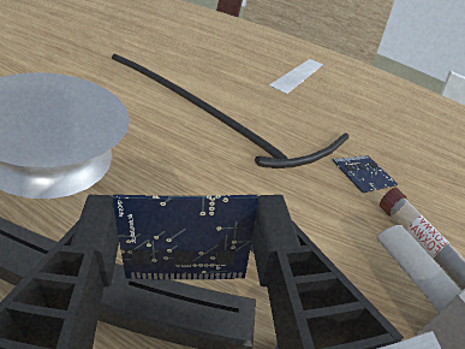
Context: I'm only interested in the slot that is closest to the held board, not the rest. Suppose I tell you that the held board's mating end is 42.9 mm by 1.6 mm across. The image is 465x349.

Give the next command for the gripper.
Swing the held board's top 12° to the right, pivoting on its leading end. Turn it 10° clockwise, as seen from its top. Shift the held board 2.2 mm to the right and 1.6 mm nearer to the camera. Then push it straight in.
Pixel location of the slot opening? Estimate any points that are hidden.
(183, 298)
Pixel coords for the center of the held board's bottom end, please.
(185, 278)
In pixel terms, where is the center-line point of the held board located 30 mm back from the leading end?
(185, 220)
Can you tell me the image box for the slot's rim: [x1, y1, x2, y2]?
[127, 280, 239, 312]
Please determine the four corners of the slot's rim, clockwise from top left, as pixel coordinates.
(129, 280), (239, 308), (238, 312), (127, 284)
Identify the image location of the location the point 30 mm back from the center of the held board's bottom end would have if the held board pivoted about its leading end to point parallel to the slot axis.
(205, 224)
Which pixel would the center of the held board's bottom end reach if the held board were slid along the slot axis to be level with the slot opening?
(179, 293)
